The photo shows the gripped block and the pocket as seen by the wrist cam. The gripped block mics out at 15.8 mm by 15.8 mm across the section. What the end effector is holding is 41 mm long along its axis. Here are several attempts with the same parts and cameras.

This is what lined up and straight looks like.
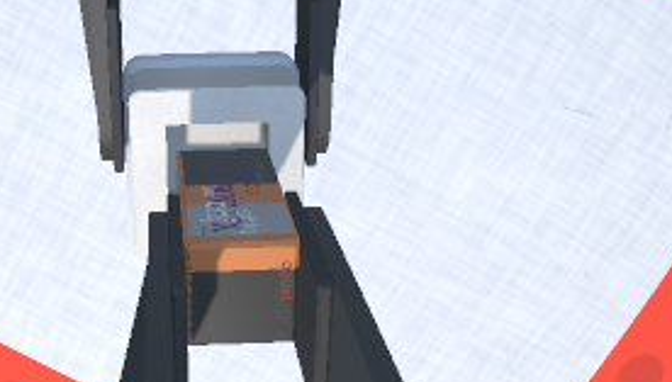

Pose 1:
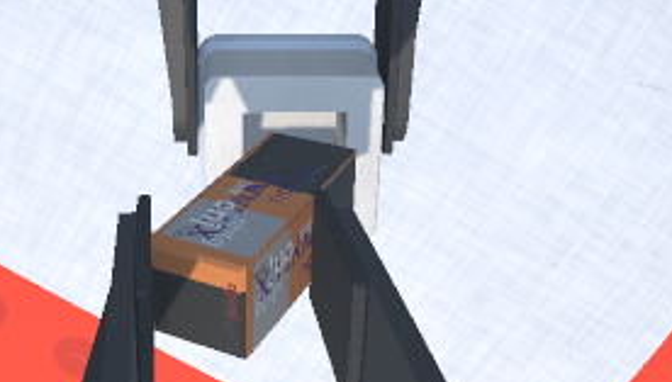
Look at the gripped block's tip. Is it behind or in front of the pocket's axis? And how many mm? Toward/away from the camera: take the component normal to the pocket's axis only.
In front, 0.1 mm

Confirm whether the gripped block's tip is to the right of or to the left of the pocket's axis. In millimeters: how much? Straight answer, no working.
Right, 2.8 mm

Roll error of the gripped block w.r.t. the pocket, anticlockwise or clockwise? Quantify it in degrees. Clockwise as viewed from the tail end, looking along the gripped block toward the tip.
0 degrees

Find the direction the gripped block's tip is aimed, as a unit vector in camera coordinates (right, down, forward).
[0.54, -0.41, 0.74]

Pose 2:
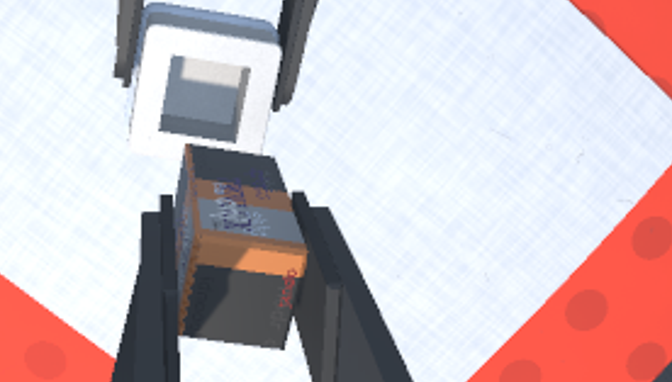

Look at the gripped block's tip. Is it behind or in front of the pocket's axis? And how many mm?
In front, 0.1 mm

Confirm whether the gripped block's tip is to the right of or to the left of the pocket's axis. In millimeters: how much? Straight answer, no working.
Left, 0.2 mm

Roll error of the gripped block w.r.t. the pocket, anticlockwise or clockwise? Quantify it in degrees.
0 degrees

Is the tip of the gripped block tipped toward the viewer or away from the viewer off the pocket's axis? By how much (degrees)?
0 degrees

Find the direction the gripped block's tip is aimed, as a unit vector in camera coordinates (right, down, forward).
[0.01, -0.33, 0.94]

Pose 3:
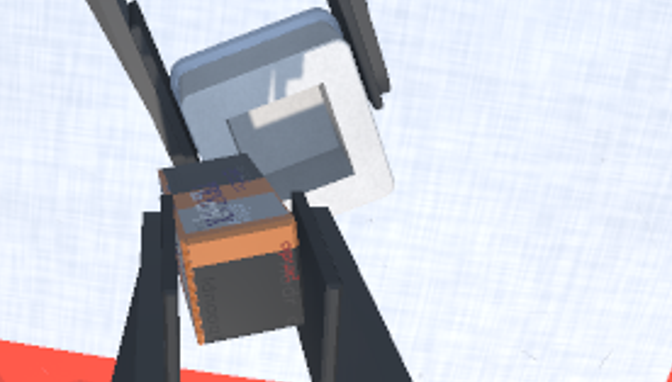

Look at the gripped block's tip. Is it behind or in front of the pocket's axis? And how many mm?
Behind, 2.6 mm

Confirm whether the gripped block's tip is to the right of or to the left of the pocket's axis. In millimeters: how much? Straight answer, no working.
Left, 17.1 mm

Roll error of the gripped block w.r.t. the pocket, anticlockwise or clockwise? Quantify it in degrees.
Clockwise, 12 degrees

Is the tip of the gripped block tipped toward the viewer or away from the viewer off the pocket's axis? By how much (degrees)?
Away, 5 degrees

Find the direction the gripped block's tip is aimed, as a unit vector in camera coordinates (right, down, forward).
[-0.06, -0.24, 0.97]

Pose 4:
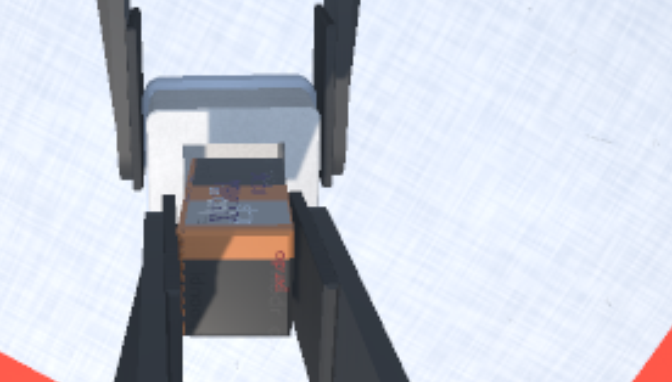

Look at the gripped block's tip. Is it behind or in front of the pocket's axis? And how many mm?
In front, 2.0 mm

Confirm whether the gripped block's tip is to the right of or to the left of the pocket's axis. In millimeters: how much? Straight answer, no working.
Right, 0.3 mm

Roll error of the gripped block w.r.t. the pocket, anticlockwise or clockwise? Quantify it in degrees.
0 degrees

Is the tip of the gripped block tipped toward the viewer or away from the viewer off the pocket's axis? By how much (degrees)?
Away, 3 degrees

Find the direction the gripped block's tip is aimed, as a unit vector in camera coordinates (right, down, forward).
[0.10, -0.25, 0.96]
